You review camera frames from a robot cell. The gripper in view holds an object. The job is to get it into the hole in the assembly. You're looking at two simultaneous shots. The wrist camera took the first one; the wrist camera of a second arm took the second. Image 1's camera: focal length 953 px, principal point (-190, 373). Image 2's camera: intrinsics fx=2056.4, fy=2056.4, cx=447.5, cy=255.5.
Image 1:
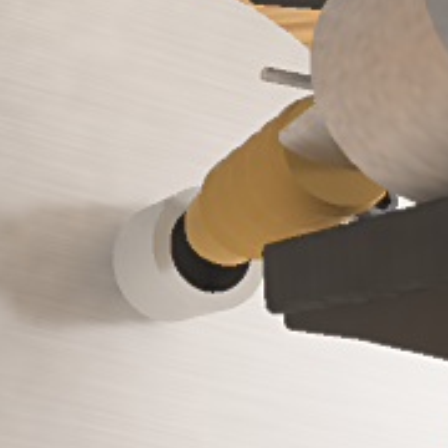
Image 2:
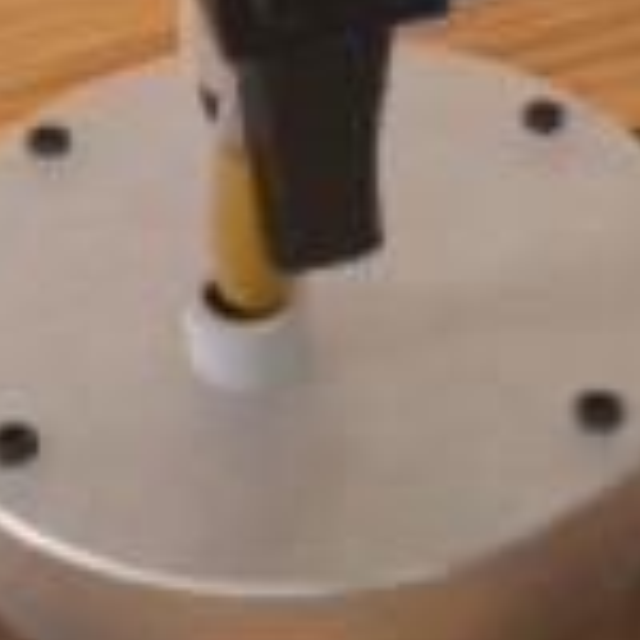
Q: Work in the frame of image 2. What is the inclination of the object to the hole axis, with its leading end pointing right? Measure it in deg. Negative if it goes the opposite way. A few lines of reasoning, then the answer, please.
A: Leading end at (252, 286)
10 mm back along its center line: (260, 221)
If it were straight, that would be at (246, 217)
The difference has a component of 13.1 px right
At about 9.3 px/mm, that's 13.1 / 9.3 = 1.4 mm
Its tail end leans asin(1.4 / 10) = 8° that way, so its leading end points left
Answer: -8

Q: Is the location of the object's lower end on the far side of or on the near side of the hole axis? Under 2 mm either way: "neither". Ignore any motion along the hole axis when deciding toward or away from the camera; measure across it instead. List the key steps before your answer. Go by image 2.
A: Image 2: leading end at (252, 286), hole at (246, 293)
Image 1: leading end at (217, 230), hole at (211, 248)
Let g be the gap along the axis, d the offset away from image 2's camera, and s the offset to the right in image 2
s ≈ 0.7 mm
In image 2 it looks 0.6 mm out along the axis: 0.75 g + 0.66 d = 0.6
In image 1 it looks 1.2 mm out along the axis: 0.59 g - 0.37 d - 0.72 s = 1.2
Solving: g = 2.0 mm, d = -1.4 mm
Answer: neither
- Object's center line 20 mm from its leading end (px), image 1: (330, 155)
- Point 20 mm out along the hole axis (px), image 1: (348, 200)
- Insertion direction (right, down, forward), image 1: [-0.20, 0.08, 0.98]
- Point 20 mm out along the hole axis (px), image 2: (233, 152)
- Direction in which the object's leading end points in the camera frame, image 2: [-0.15, 0.71, 0.68]
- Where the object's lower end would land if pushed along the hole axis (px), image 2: (253, 300)
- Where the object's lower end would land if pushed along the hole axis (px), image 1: (206, 234)
